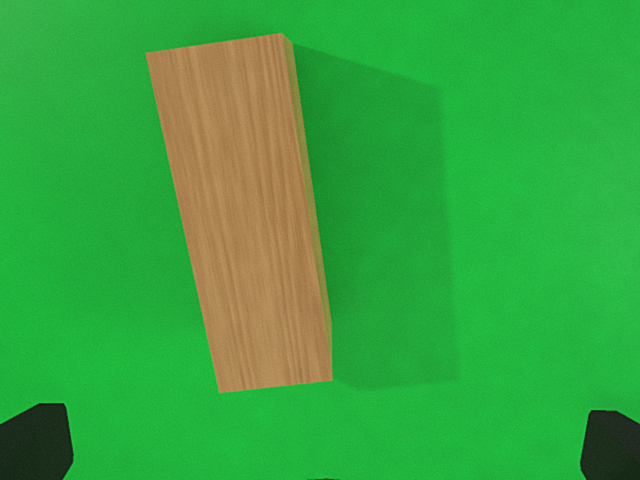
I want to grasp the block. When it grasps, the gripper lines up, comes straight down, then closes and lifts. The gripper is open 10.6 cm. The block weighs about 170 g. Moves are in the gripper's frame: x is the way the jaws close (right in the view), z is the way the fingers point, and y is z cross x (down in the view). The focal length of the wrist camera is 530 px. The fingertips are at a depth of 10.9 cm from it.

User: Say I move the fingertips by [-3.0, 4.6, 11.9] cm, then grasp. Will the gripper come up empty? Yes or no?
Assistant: No

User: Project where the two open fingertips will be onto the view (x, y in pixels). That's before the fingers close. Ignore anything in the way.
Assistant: [141, 347] and [377, 349]

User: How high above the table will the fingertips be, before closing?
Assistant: 1.7 cm

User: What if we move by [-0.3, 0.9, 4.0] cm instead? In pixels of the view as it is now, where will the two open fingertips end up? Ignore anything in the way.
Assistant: [130, 366] and [504, 371]

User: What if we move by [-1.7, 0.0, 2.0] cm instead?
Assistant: [38, 377] and [473, 382]
